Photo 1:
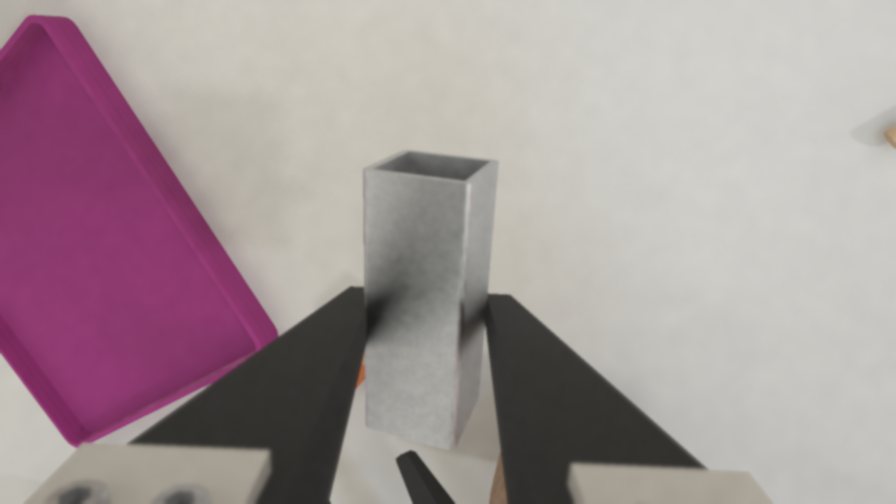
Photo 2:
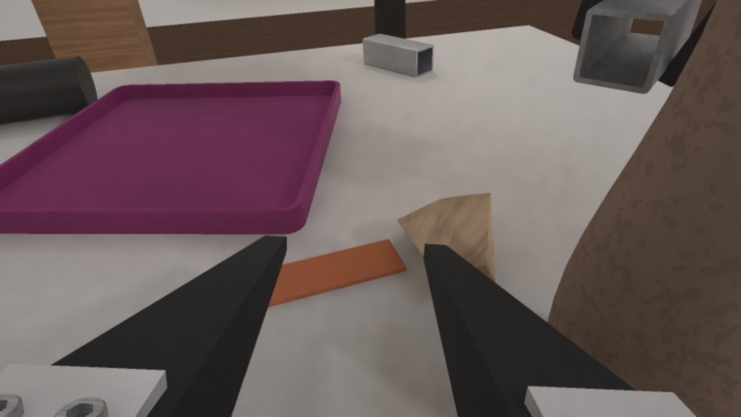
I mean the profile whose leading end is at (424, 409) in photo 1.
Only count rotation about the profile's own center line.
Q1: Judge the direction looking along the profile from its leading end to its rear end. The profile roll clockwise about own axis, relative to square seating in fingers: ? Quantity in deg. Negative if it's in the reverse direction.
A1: -18.8
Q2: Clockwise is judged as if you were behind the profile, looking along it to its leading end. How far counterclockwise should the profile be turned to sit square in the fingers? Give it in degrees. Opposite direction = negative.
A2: 18.8
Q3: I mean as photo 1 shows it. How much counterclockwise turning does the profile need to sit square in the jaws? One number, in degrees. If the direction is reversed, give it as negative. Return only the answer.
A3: 18.8
